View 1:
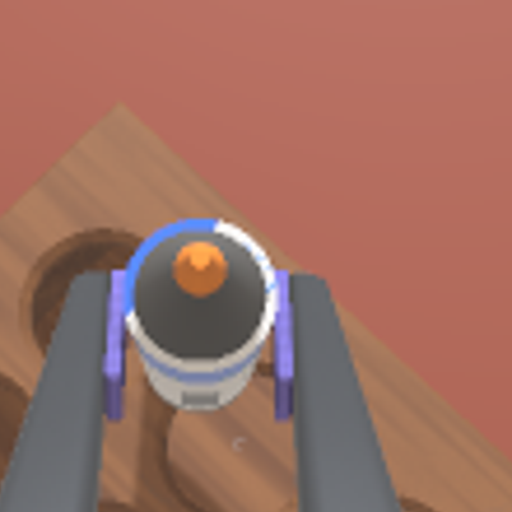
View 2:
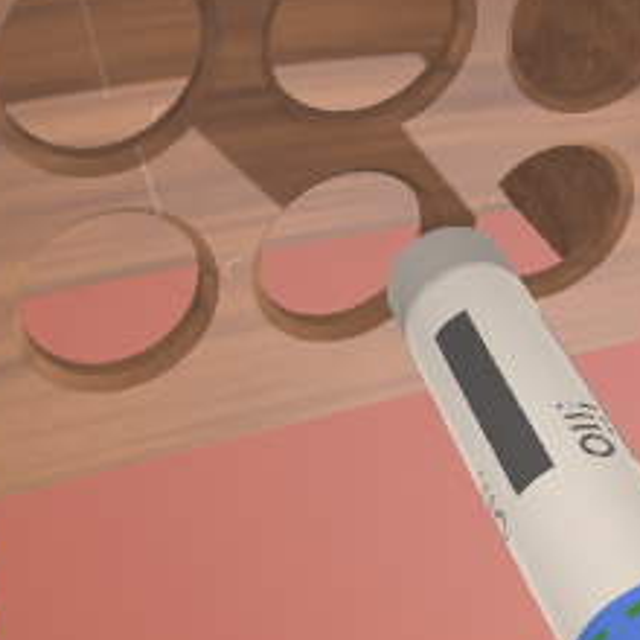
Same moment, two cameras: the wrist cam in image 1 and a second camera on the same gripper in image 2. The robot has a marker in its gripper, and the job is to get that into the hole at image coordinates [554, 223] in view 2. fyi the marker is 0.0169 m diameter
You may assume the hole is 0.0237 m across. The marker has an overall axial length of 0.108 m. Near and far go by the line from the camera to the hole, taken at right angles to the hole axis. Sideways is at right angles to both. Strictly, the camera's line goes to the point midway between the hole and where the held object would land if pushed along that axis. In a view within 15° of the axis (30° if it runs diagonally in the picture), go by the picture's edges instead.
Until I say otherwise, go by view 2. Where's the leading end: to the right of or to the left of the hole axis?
left
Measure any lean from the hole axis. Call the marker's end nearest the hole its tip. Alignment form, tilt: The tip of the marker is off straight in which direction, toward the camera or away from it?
The tip is off straight by 6° away from the camera.
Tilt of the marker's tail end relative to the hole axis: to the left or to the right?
left
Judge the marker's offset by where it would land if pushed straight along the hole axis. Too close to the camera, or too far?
Too close.
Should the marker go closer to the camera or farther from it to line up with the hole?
Farther
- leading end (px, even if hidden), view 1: (199, 360)
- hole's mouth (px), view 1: (101, 309)
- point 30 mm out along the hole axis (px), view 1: (74, 260)
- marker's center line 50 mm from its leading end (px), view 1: (199, 326)
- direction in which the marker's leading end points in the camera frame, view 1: [-0.02, 0.11, 0.99]
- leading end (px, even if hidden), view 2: (443, 275)
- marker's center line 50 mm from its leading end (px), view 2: (593, 537)
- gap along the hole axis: 1.2 mm
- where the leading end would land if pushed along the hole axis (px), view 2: (440, 271)
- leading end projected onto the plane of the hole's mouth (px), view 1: (199, 361)
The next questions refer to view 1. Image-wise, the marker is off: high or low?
Low
